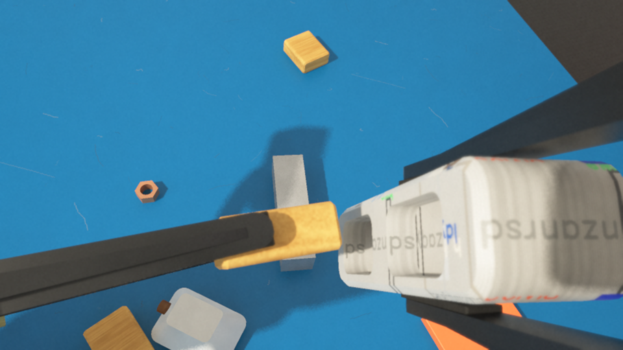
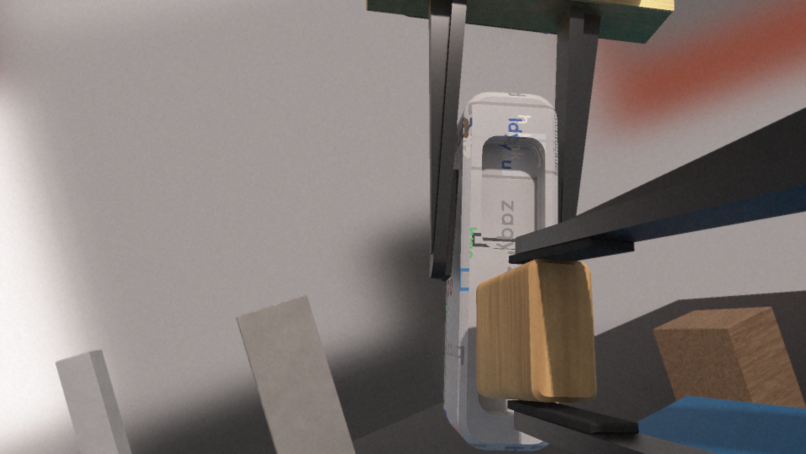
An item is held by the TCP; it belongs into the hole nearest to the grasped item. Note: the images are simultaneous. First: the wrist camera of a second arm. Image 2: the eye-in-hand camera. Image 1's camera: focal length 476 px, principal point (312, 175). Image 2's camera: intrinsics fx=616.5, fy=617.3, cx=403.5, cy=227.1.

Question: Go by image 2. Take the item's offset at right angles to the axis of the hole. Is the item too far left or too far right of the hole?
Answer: left

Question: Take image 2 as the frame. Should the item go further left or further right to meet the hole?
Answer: right

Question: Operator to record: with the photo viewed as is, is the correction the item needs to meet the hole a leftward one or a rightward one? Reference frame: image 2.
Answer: Rightward

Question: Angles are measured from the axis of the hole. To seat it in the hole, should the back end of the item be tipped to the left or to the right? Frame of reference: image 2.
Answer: left

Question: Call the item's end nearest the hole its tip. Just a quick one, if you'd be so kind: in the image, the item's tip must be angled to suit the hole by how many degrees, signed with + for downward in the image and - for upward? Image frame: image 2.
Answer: -4.7°

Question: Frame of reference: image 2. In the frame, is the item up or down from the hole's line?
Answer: It's up from the line in the frame.

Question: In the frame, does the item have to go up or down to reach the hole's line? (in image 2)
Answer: It has to go down in the frame.

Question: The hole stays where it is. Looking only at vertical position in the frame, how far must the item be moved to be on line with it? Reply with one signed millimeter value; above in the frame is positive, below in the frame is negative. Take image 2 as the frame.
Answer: -4.4 mm
